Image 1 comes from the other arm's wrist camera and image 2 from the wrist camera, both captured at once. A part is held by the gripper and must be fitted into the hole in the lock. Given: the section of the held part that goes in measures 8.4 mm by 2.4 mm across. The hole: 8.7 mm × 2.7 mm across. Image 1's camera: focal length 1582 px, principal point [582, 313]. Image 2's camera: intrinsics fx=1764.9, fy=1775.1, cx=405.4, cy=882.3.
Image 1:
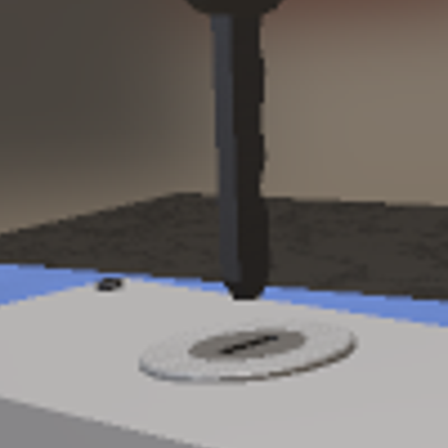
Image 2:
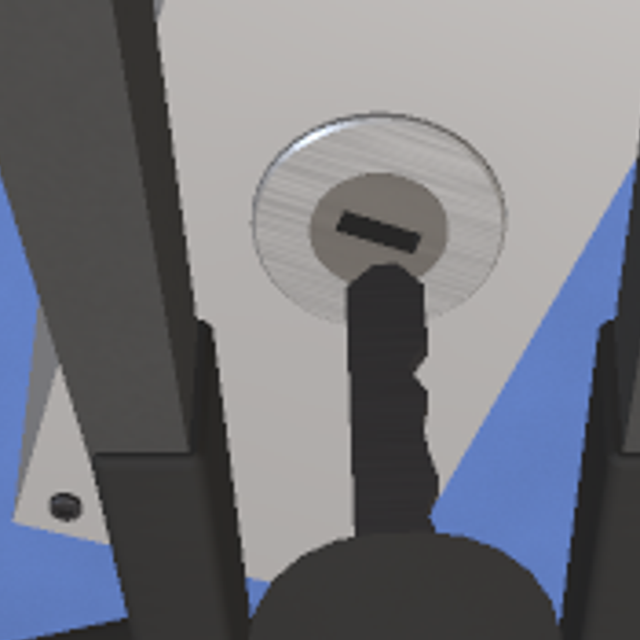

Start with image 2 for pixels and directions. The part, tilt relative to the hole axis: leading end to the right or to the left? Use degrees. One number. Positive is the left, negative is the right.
+1
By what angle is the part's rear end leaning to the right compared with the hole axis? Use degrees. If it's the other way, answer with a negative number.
+1
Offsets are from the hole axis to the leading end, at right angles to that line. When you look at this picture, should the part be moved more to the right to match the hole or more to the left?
left
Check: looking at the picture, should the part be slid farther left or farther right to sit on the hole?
Farther left
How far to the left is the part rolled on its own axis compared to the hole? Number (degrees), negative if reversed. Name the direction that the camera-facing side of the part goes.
+21
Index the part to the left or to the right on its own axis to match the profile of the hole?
right
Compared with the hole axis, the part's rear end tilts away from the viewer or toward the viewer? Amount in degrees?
4° away
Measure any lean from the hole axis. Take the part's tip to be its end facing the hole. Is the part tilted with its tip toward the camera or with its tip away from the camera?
It's tilted 4° with its tip toward the camera.
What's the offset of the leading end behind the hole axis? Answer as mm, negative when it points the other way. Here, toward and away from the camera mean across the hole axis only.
0
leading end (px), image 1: [248, 298]
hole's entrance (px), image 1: [248, 344]
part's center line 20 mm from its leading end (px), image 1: [242, 134]
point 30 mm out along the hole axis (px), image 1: [222, 98]
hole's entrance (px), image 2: [379, 232]
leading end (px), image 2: [386, 272]
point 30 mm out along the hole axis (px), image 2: [383, 449]
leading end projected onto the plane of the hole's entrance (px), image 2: [385, 234]
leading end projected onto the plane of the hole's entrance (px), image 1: [252, 343]
